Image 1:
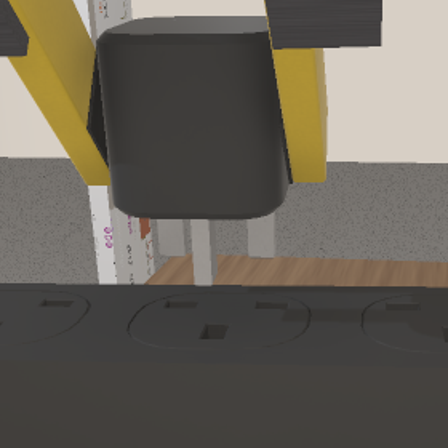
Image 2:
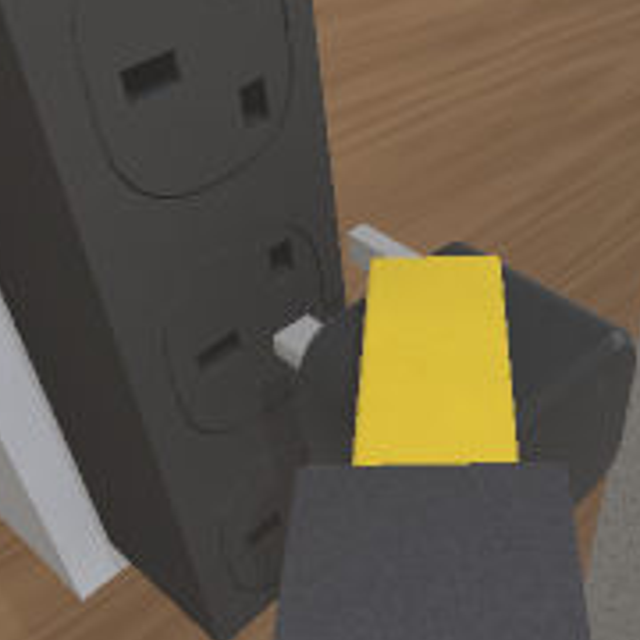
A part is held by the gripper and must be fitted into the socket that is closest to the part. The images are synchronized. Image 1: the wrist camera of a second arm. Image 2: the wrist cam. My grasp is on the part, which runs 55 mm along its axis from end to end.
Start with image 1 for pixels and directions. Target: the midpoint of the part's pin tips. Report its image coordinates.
[211, 269]
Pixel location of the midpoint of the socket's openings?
[220, 318]
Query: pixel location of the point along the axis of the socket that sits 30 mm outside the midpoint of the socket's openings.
[213, 189]
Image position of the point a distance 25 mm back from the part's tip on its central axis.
[206, 164]
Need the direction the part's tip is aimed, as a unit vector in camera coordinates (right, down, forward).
[0.01, 0.90, 0.44]
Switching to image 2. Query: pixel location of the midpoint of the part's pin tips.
[321, 312]
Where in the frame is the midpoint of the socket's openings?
[252, 332]
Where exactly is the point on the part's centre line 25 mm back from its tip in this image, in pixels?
[418, 377]
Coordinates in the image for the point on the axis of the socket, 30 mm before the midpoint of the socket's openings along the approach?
[367, 407]
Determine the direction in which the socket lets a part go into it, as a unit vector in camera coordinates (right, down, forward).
[-0.75, -0.43, 0.50]
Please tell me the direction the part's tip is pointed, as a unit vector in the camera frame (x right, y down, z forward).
[-0.72, -0.47, 0.52]
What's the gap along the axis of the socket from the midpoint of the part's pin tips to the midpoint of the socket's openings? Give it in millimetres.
8.7 mm
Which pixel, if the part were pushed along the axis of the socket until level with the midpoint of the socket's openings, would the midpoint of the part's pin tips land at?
[289, 293]
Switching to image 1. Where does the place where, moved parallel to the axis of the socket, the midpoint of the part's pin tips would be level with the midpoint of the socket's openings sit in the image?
[213, 303]
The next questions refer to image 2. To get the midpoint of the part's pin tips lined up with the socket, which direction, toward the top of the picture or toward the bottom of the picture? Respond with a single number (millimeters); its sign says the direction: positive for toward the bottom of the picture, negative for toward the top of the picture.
10.0
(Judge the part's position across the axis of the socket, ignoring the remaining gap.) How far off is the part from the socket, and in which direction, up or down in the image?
10.0 mm up
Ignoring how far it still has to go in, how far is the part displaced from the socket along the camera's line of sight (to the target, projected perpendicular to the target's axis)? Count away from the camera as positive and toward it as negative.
+3.1 mm
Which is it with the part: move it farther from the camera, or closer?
Move it closer to the camera, 3.1 mm.
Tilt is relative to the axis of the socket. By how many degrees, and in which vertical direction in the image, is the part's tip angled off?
2° up
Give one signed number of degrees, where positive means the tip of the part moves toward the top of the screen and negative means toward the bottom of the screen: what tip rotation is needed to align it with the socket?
-2
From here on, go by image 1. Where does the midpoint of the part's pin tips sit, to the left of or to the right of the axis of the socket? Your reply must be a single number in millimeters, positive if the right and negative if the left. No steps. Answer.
-1.4
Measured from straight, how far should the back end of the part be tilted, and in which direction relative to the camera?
3°, away from the camera
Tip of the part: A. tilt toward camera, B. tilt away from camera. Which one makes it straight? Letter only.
A
